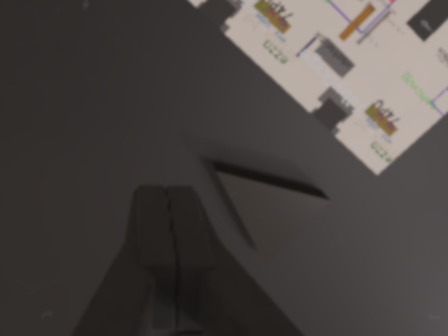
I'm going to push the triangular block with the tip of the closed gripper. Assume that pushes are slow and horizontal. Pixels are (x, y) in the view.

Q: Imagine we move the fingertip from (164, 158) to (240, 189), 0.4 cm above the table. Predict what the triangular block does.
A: It slides, and turns clockwise by about 30° (seen from above).
